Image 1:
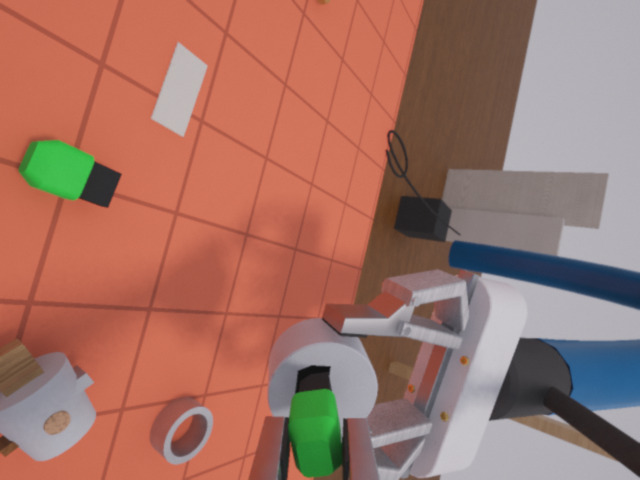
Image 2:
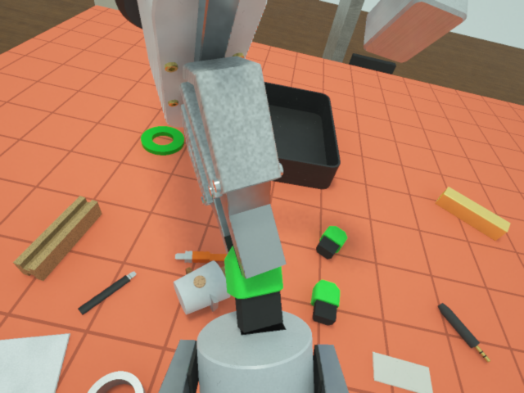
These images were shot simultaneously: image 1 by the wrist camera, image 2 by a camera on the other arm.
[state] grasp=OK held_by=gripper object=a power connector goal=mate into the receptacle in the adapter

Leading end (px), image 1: (317, 392)
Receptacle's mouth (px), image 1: (312, 385)
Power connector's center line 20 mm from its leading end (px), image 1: (316, 426)
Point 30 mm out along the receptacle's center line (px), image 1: (320, 438)
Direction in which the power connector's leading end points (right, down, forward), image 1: [0.02, -0.23, 0.97]
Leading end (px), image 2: (258, 323)
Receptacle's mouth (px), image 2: (261, 324)
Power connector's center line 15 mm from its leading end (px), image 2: (254, 288)
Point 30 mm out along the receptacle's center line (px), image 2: (258, 257)
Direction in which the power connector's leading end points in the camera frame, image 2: [0.09, 0.99, -0.07]
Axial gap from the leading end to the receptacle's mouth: 1.9 mm
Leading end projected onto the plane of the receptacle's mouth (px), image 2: (258, 327)
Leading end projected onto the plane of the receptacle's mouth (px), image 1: (316, 389)

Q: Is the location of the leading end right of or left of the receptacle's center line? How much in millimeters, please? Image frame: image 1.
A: 1.7 mm right

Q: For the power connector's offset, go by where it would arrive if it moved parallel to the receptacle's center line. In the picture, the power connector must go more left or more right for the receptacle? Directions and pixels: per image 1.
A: More left

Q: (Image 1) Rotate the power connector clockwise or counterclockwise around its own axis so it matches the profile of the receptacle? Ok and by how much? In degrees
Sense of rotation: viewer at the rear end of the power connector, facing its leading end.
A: 16.6° clockwise

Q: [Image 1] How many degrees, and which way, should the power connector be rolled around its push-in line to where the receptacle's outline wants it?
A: 16.6° clockwise.

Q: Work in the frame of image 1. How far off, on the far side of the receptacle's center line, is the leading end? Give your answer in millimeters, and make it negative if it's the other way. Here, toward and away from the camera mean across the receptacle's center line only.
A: 2.3

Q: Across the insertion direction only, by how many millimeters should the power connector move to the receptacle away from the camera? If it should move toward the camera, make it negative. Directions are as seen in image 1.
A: -2.3 mm

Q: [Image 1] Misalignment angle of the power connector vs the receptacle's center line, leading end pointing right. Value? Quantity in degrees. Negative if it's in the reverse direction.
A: 7.4
